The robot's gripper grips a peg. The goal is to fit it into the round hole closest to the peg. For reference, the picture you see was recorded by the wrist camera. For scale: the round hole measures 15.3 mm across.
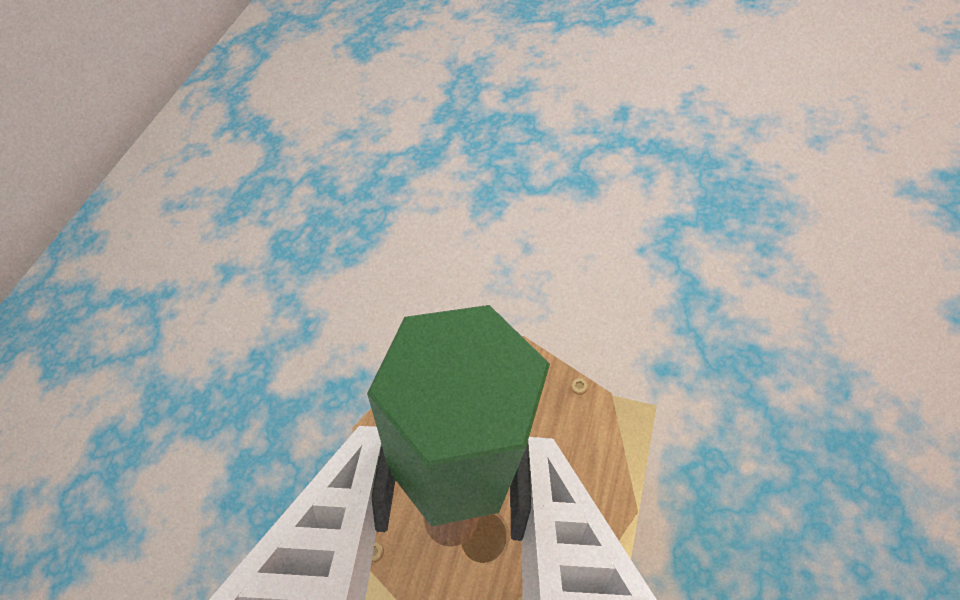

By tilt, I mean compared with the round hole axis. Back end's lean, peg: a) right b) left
a
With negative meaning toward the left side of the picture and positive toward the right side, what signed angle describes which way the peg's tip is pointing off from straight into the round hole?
-14°
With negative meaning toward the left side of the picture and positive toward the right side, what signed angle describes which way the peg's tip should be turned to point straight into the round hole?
+14°
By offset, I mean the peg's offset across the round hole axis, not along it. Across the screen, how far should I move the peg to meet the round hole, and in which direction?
3.8 mm to the right
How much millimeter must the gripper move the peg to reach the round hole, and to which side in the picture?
3.8 mm to the right
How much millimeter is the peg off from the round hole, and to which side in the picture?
3.8 mm to the left
